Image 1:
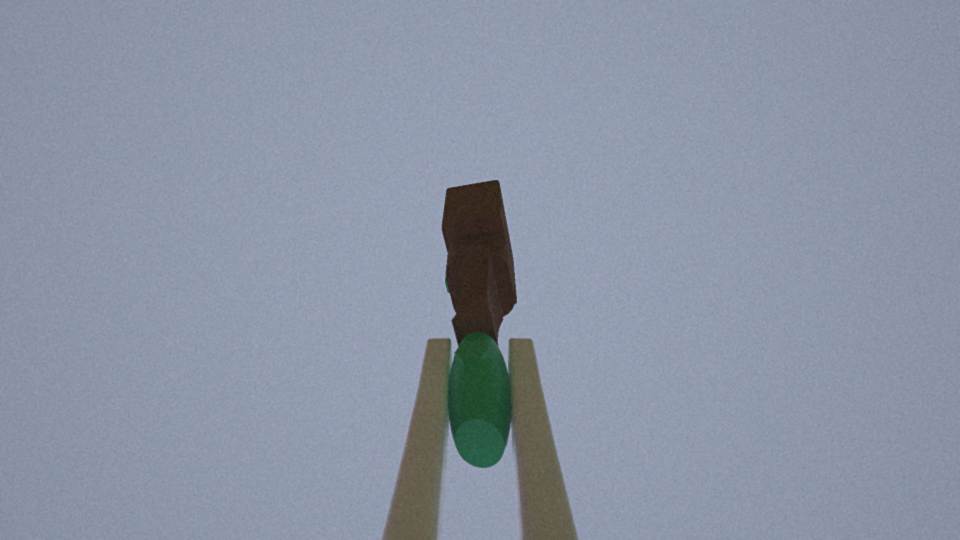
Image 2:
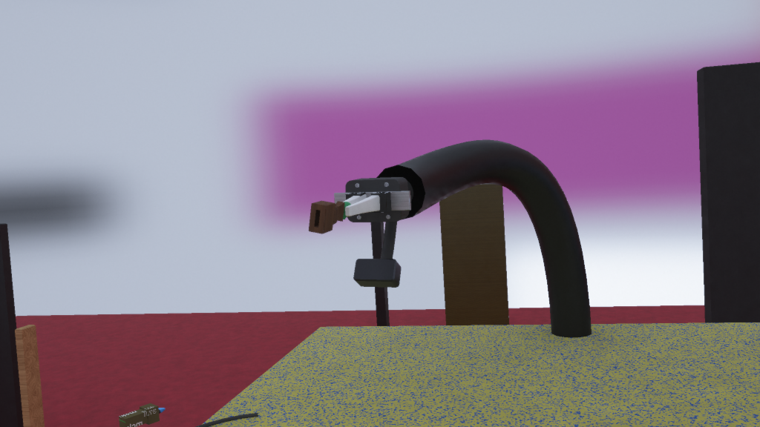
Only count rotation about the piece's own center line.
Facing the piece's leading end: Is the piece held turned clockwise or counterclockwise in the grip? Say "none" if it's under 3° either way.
Clockwise
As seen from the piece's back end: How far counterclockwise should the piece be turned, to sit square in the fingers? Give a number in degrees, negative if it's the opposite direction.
-11
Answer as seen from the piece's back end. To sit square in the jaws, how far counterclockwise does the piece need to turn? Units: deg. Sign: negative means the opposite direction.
-11
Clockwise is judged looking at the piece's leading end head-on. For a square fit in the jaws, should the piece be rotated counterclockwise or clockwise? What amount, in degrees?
Counterclockwise, 11°
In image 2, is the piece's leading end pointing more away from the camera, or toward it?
Toward
